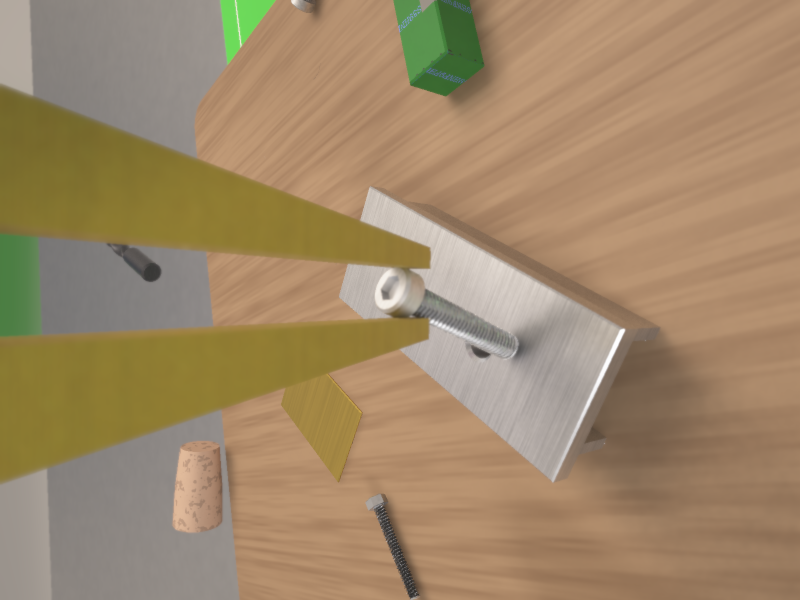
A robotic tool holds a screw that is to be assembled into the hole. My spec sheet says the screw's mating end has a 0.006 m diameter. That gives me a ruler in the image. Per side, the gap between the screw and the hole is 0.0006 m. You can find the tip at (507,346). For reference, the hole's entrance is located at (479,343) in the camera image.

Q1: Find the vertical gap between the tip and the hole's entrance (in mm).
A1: 1
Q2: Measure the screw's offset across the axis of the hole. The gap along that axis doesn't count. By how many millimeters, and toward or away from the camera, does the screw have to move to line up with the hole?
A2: 9 mm away from the camera.
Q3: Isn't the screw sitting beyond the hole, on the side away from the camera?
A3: No
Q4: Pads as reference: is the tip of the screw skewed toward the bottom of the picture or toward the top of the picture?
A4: Down
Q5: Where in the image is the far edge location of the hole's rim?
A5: (468,344)
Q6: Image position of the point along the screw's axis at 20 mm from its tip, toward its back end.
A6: (448,316)
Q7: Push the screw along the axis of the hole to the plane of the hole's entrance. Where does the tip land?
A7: (510,346)
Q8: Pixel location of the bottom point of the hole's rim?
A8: (480,358)
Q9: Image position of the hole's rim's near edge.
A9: (490,342)
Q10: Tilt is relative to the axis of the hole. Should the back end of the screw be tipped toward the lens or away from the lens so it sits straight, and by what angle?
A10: Away from the lens, 3.6°
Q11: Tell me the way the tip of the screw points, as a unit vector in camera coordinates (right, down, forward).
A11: [0.71, 0.35, 0.61]
